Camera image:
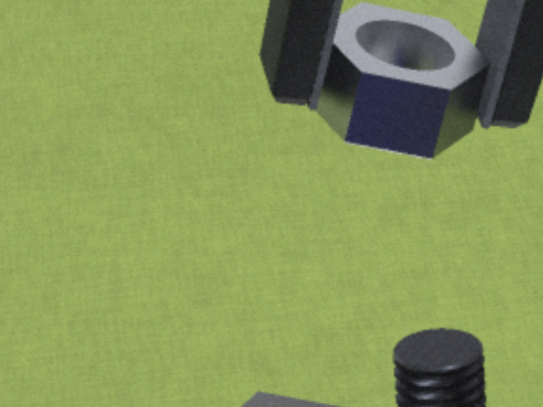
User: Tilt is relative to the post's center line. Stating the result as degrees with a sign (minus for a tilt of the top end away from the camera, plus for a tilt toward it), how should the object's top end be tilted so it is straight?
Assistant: -6°
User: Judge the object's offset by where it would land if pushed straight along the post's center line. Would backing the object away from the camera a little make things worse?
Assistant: Yes
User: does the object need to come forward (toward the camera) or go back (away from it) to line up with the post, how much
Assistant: forward, 10.3 mm
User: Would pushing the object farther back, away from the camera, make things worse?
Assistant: Yes
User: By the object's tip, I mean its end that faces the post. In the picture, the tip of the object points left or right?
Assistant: left
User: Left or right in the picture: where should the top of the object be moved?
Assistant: Left
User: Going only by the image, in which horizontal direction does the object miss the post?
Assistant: Leftward
